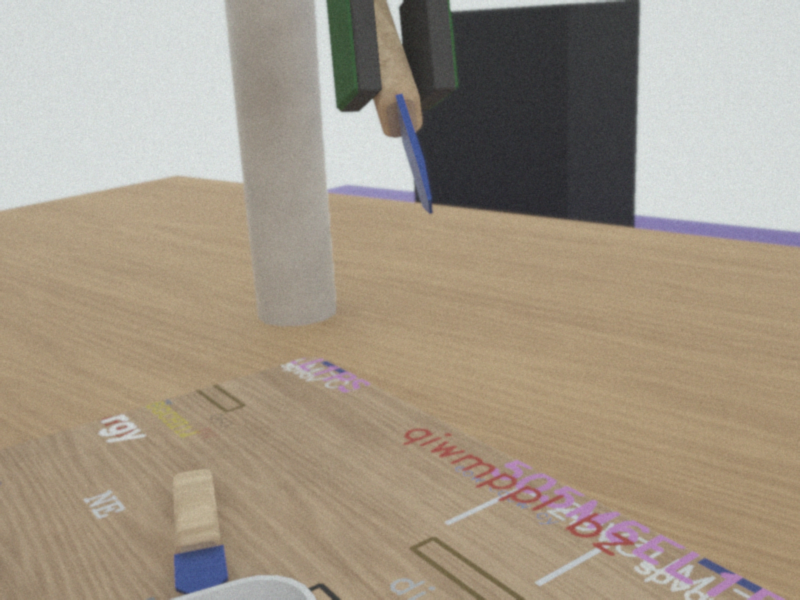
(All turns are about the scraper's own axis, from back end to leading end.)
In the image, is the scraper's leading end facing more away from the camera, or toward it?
Toward
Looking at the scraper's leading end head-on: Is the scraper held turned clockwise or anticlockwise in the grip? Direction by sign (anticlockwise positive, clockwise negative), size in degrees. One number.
18
